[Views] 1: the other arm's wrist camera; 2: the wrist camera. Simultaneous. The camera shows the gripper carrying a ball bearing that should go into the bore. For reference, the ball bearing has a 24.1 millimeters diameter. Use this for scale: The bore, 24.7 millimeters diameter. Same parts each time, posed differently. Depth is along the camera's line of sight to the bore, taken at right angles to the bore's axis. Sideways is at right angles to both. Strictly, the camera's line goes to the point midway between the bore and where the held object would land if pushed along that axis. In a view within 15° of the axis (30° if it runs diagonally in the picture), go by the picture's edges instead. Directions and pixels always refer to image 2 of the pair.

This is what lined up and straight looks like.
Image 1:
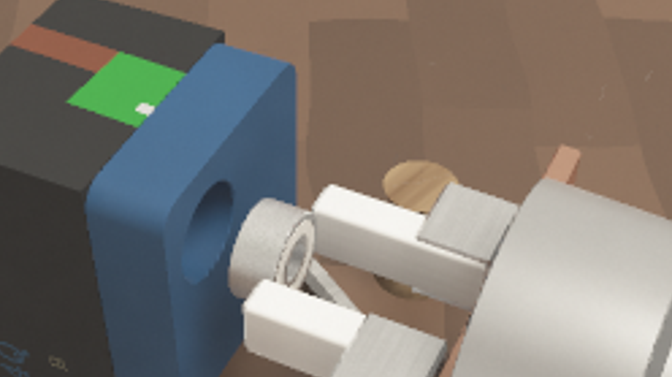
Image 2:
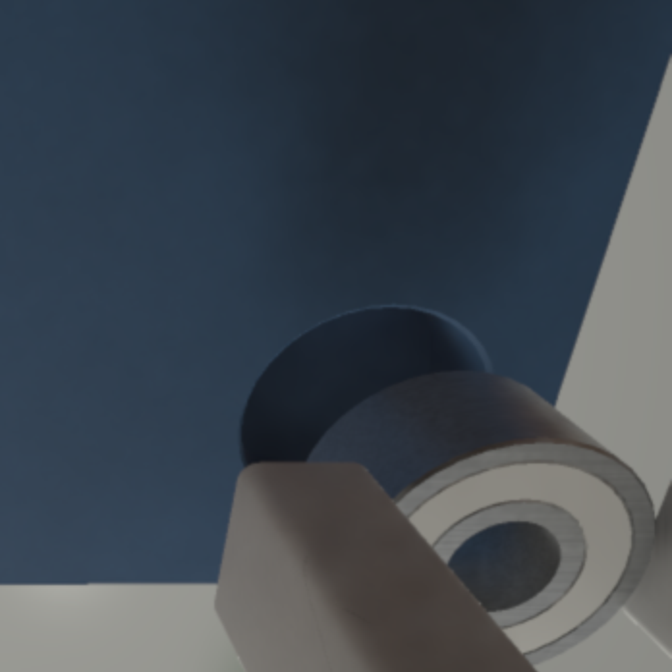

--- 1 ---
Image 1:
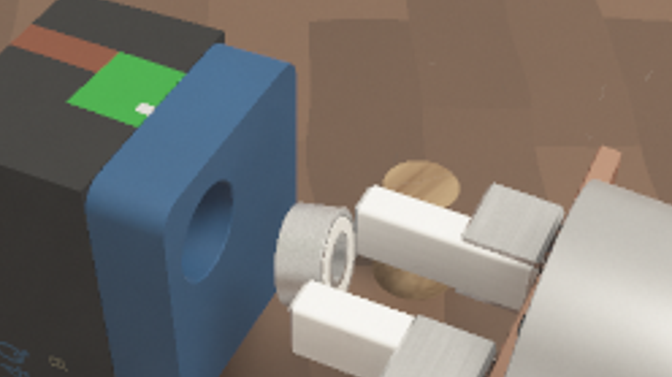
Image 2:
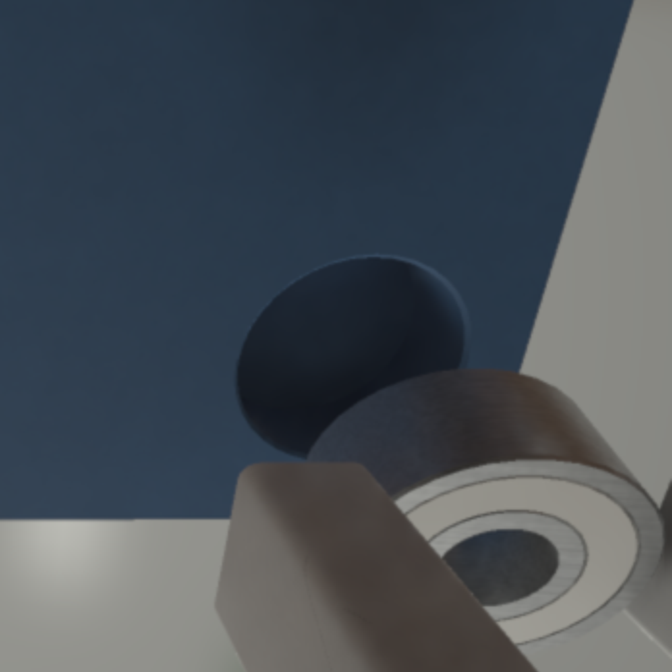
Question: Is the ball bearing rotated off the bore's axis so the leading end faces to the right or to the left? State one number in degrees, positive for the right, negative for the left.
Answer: +11

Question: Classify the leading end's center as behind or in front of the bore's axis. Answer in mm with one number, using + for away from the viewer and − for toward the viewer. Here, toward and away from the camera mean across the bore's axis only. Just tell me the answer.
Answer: -1.5
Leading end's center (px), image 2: x=441, y=475

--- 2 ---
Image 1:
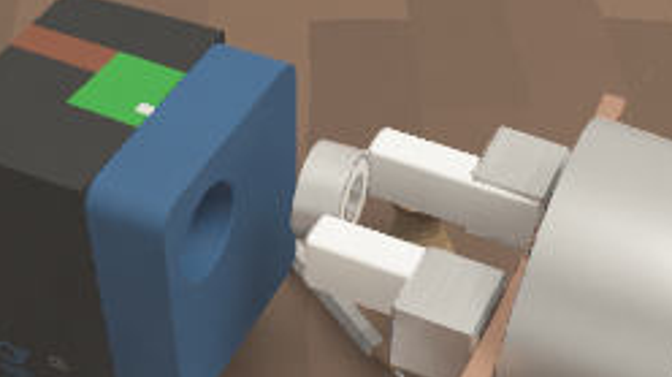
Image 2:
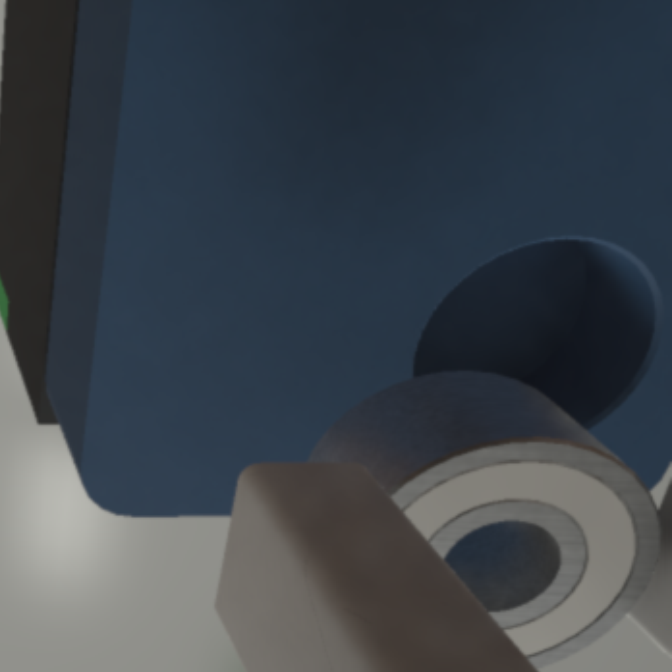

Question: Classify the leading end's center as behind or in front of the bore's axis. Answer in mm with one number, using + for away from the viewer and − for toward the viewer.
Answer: -11.7
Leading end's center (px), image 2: x=435, y=488

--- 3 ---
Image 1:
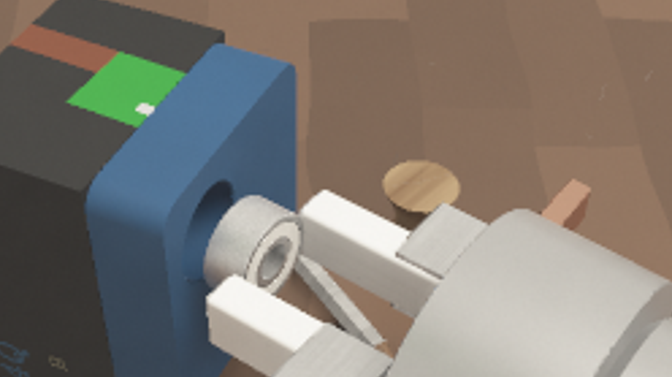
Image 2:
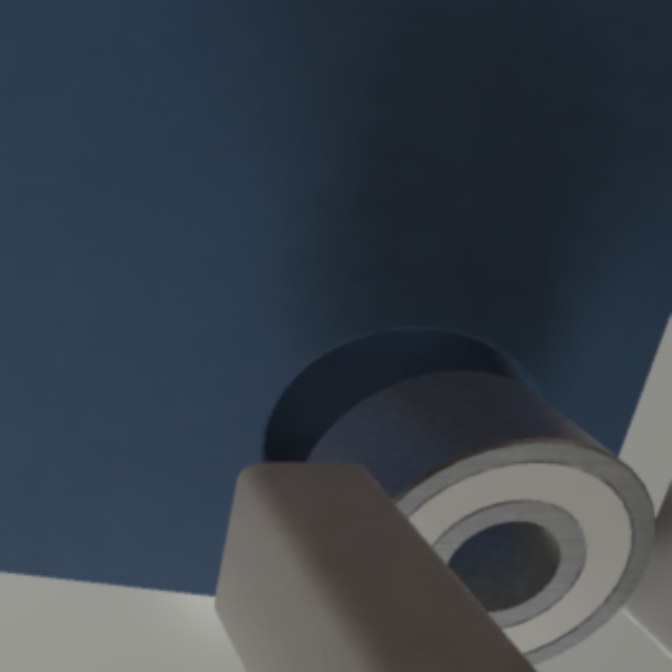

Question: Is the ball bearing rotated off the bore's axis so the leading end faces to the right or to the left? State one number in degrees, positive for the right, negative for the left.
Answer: -8

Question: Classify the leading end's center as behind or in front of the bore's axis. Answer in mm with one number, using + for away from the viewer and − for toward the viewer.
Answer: -0.1
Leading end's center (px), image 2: x=428, y=488

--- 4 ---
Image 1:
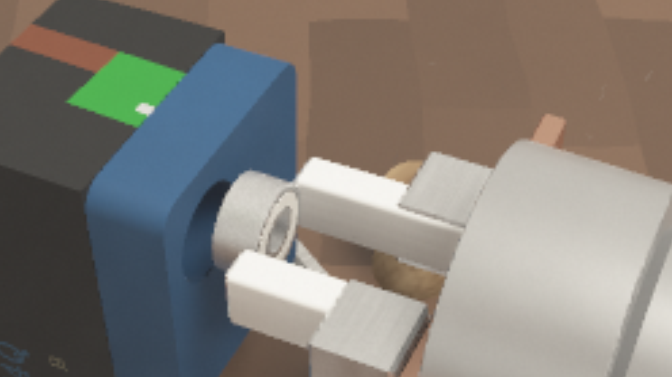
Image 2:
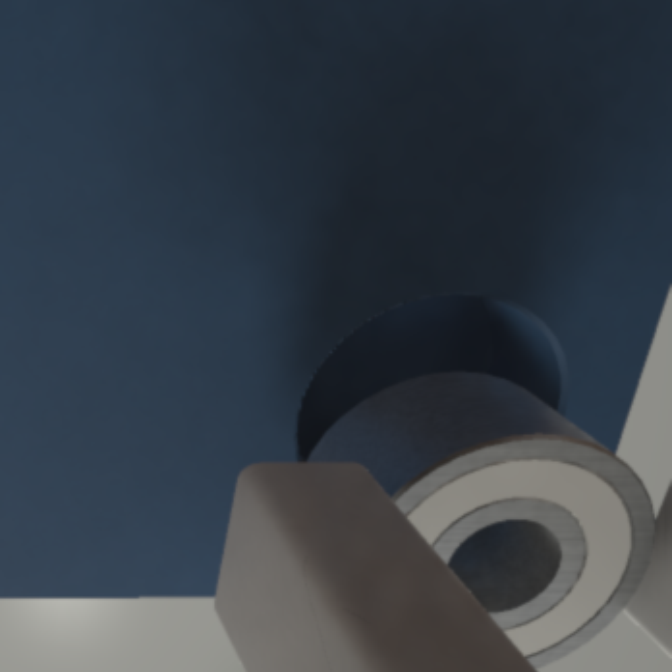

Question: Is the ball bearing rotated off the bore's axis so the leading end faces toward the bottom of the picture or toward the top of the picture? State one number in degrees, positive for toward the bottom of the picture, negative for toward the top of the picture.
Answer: 0
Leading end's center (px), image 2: x=428, y=491
